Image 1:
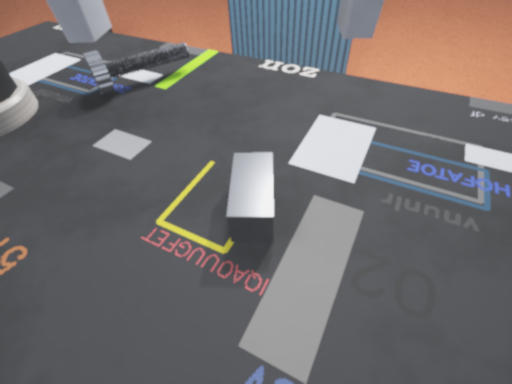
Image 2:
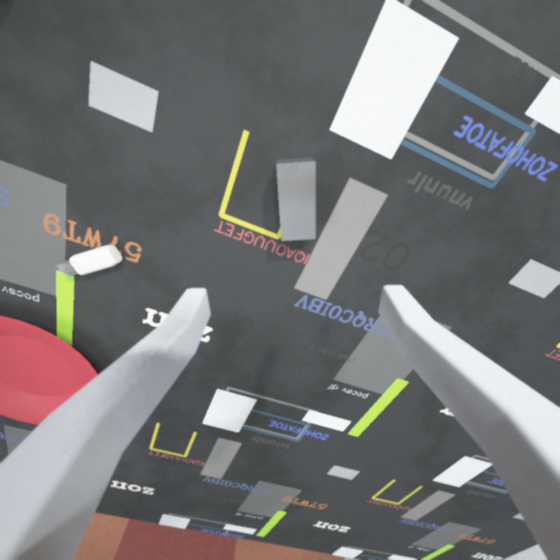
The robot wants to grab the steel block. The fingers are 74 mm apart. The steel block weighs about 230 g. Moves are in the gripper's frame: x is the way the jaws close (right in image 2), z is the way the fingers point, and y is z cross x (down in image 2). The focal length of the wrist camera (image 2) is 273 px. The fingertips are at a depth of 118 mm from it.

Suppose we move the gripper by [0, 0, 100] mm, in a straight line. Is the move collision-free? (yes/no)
yes

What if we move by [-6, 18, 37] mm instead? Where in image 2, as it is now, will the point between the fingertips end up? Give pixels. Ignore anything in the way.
[281, 291]

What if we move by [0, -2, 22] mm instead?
[292, 273]

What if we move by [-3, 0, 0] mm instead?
[287, 301]

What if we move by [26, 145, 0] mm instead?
[331, 475]
